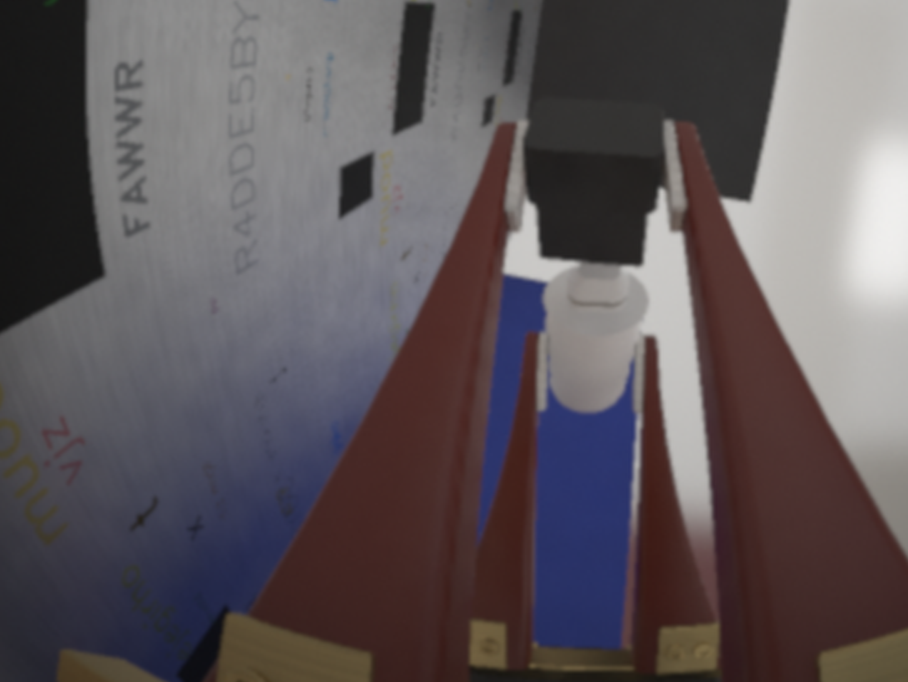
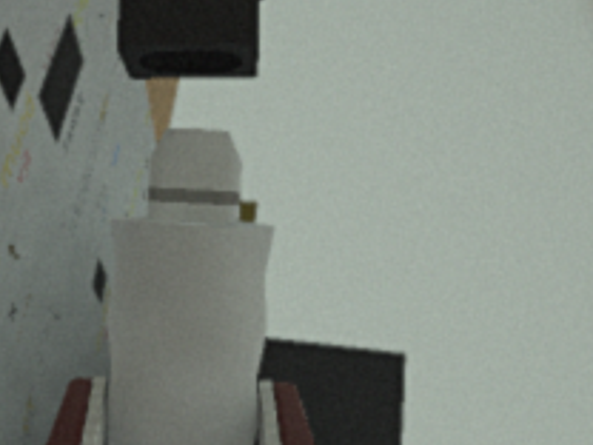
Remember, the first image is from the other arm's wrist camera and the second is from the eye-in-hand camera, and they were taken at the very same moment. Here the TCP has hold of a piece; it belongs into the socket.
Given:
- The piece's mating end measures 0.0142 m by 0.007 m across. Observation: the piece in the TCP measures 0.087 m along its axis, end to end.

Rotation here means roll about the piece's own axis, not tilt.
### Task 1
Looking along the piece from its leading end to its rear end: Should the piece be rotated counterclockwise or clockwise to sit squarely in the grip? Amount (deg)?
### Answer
Counterclockwise, 0.1°
